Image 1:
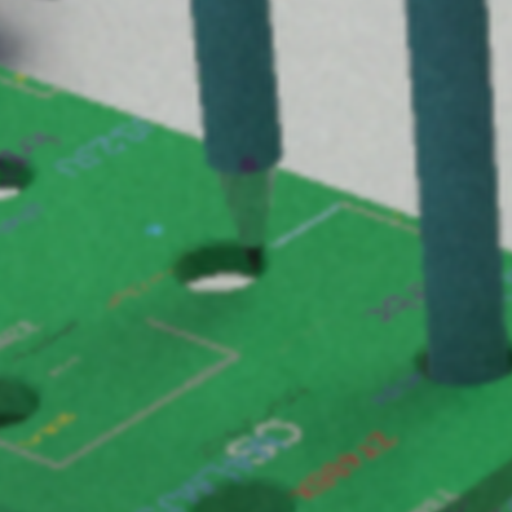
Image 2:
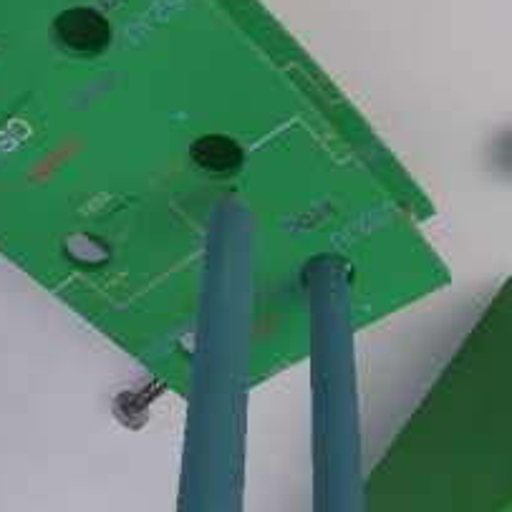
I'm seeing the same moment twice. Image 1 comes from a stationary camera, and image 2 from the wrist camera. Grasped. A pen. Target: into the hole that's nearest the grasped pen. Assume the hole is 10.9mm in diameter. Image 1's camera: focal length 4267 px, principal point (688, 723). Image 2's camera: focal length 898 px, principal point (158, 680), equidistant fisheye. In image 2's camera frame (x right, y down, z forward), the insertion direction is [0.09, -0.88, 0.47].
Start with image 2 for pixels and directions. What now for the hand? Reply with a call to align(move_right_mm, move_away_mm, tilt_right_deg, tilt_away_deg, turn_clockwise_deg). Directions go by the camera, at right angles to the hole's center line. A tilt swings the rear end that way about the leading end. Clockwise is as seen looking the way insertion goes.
align(-4.0, -5.4, 0, 2, 0)
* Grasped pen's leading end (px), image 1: (255, 269)
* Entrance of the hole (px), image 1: (218, 263)
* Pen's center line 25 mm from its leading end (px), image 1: (236, 67)
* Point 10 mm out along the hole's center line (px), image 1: (211, 186)
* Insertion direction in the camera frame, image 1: [0.02, 0.81, 0.58]
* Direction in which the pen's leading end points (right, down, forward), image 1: [0.03, 0.83, 0.55]
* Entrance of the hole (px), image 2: (215, 159)
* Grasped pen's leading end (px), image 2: (233, 188)
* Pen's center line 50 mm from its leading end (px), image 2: (222, 334)
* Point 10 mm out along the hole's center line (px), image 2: (212, 183)
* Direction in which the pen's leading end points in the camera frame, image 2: [0.09, -0.86, 0.50]
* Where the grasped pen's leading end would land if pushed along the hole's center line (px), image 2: (233, 183)
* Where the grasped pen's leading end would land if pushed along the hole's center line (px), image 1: (256, 283)
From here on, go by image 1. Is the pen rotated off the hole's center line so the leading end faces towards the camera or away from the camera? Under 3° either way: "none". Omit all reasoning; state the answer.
none
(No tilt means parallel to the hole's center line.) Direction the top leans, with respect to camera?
Away from the camera.
